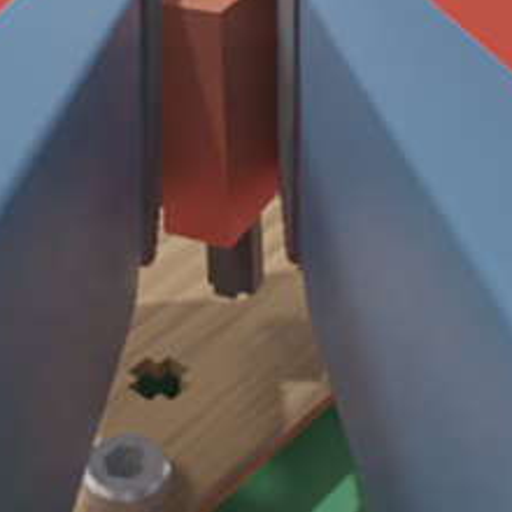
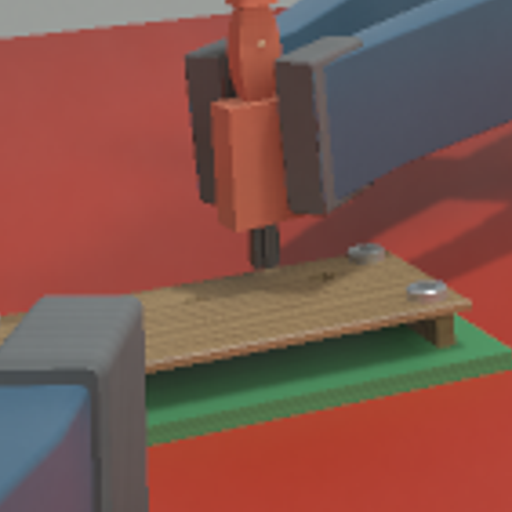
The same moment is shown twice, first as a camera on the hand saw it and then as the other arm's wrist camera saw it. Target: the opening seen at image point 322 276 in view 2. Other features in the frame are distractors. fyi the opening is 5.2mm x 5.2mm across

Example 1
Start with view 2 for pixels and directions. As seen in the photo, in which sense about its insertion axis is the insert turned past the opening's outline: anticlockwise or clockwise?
anticlockwise

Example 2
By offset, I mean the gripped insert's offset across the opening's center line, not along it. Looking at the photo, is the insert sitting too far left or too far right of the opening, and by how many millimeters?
Too far left, 10 mm

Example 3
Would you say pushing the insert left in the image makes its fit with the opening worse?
Yes

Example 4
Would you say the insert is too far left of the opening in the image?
Yes

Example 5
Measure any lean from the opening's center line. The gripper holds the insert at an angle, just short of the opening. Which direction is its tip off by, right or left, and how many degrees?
Left, 3 degrees

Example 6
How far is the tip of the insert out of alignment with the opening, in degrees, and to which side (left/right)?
3 degrees, left

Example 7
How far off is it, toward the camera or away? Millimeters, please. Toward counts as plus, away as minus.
+3 mm

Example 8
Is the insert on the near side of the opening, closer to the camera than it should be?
Yes

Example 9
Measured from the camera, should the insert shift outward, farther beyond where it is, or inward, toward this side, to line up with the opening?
Outward

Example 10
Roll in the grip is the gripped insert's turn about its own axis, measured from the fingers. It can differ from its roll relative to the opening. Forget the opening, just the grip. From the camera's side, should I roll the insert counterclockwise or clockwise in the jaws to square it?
counterclockwise

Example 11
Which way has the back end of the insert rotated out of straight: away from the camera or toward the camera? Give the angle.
Toward the camera, 5°

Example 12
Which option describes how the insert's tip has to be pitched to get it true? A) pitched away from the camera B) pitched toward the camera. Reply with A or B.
B
